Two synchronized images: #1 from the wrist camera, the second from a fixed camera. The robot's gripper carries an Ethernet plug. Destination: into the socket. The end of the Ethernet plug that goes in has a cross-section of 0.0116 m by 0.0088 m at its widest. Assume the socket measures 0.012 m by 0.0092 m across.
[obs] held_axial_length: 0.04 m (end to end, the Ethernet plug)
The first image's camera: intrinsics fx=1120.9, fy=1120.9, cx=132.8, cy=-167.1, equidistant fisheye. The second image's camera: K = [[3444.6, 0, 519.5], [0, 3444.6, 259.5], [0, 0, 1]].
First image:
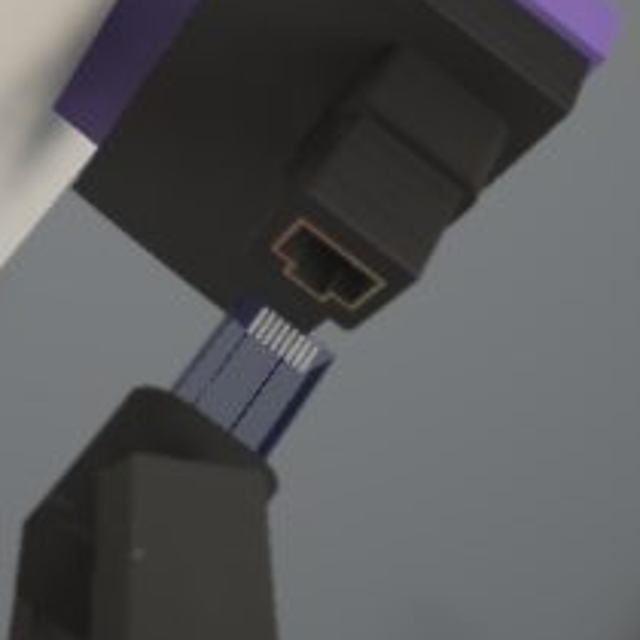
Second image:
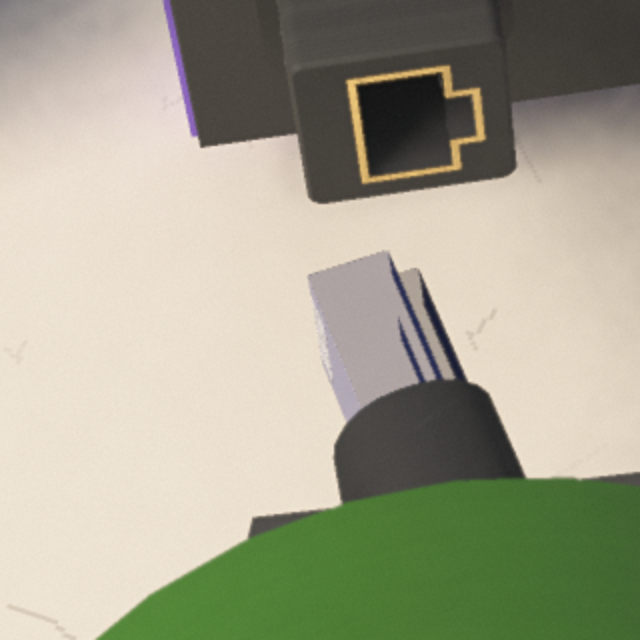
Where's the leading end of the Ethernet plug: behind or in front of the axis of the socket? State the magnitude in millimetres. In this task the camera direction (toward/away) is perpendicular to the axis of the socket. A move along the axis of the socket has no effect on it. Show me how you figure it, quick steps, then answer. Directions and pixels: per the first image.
The first image: tip at [283, 330], socket at [327, 265]
The second image: tip at [353, 305], socket at [405, 125]
Let g be the gap along the axis, d the offset away from the first image's camera, and s the offset to the right in the first image
s ≈ -0.2 mm
In the first image it looks 8.6 mm out along the axis: 0.78 g + 0.63 d = 8.6
In the second image it looks -6.2 mm across the axis (right is positive): 0.98 d - 0.18 s = -6.2
Solving: g = 16.2 mm, d = -6.4 mm
=> in front, 6.4 mm
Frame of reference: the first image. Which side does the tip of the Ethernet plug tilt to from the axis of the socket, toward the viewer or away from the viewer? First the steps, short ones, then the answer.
If it were straight, the Ethernet plug would be seen about 55° from end-on
It's seen about 67° from end-on
Its tail end leans 67 - 55 = 12° away from the viewer, so its tip points toward the viewer
=> toward
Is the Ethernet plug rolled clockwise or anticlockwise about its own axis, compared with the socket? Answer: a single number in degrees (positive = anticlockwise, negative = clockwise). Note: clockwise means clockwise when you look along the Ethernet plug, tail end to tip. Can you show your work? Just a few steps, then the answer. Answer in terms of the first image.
Across its tip, its midline runs from [242, 299] to [324, 361]
Matched to the socket, that would run from [242, 299] to [324, 361]
So it's rolled about 0°
=> 0
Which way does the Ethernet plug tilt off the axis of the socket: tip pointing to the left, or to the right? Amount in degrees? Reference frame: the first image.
right, 2°
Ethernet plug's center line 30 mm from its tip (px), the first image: [121, 549]
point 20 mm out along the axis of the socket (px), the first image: [252, 381]
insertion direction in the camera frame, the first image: [0.53, -0.39, 0.75]
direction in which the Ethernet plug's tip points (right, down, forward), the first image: [0.58, -0.53, 0.61]
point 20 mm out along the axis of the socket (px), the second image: [436, 321]
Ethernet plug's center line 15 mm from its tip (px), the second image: [415, 452]
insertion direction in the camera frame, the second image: [-0.14, -0.79, 0.60]
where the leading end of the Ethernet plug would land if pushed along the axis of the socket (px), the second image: [331, 147]
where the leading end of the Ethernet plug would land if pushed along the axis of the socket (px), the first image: [343, 236]
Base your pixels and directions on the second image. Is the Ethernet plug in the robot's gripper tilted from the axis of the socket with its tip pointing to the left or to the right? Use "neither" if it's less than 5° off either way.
left
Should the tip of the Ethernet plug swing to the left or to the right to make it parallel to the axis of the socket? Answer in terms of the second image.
right
